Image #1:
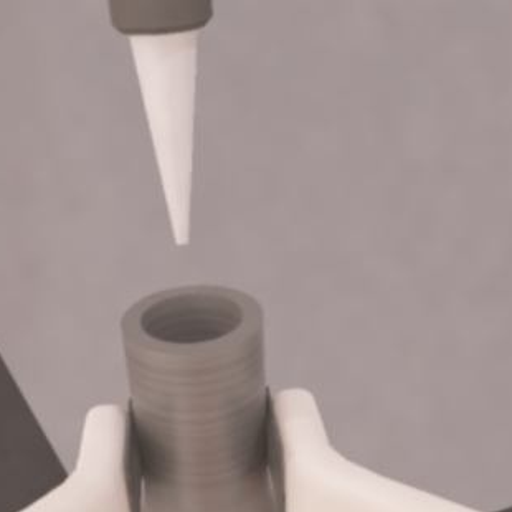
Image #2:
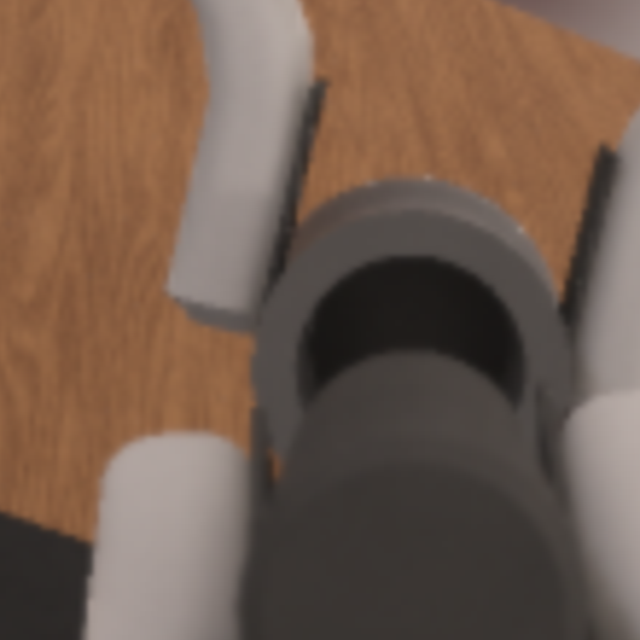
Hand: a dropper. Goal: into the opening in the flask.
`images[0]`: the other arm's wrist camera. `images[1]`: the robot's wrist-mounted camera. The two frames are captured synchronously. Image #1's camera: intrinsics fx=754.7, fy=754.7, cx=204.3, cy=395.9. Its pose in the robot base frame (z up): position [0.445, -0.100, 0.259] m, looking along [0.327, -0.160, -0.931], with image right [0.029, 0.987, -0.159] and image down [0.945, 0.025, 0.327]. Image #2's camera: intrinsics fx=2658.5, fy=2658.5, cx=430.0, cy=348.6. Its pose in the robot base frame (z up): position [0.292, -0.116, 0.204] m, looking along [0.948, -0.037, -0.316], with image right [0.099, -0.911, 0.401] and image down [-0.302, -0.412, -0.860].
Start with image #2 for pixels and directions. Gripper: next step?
It's lined up and straight, so push it straight in.
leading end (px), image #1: (182,242)
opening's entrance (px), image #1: (191,317)
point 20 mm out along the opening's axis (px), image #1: (180,195)
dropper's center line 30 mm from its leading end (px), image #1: (162,28)
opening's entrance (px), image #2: (410,370)
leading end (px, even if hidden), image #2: (409,419)
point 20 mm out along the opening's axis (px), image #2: (411,392)
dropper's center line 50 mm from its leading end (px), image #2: (411,512)
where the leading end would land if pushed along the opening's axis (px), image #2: (408,405)
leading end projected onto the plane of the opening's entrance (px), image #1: (188,310)
